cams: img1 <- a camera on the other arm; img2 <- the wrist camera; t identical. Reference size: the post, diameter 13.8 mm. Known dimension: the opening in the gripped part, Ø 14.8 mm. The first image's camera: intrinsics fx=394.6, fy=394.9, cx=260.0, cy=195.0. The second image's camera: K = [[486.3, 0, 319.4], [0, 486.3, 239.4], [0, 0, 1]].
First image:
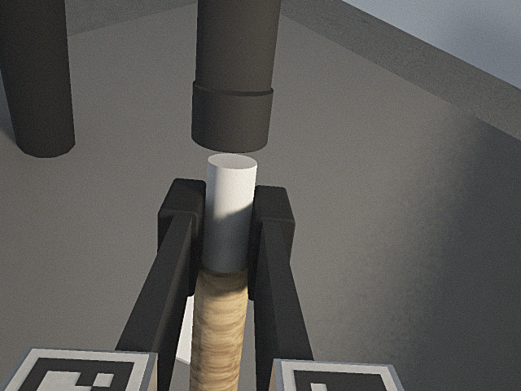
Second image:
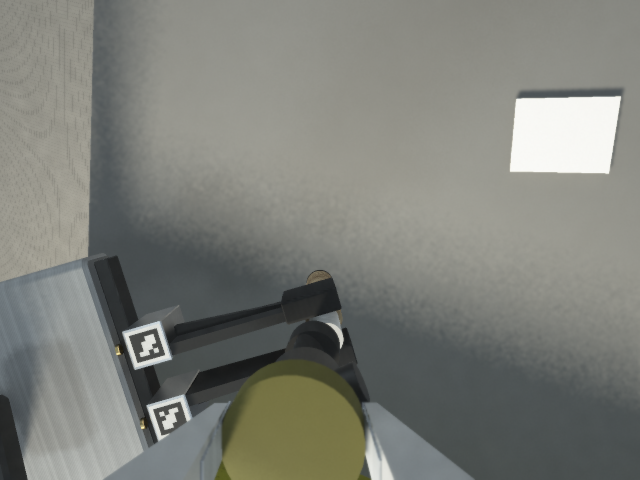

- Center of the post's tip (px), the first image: (232,161)
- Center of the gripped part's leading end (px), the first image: (229,139)
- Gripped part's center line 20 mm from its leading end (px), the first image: (235,59)
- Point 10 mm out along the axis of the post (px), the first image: (235,125)
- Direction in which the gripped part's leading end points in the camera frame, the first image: [-0.11, 0.88, 0.46]
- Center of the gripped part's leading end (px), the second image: (314,345)
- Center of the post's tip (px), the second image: (326,339)
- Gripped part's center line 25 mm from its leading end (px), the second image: (309,369)
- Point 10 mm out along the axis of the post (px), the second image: (327,347)
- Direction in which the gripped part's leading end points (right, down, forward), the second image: [0.06, -0.11, 0.99]
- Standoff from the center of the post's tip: 7.4 mm
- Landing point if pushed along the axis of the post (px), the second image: (314,339)
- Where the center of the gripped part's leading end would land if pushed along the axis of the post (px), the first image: (227,165)

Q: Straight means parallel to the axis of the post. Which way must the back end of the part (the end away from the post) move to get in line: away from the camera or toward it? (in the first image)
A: Away from the camera

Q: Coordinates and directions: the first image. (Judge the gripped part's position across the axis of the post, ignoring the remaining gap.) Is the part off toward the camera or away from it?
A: toward

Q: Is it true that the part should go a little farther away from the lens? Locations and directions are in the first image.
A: Yes

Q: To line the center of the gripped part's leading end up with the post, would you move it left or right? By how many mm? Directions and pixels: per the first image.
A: 1.3 mm right

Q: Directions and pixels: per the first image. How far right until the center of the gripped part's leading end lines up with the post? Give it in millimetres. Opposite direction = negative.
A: 1.3
